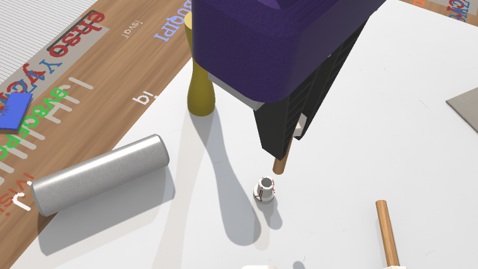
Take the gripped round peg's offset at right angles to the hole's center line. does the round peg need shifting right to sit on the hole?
no
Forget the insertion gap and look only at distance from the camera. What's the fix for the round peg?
Move it away from the camera.
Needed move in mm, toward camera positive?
-1.4 mm
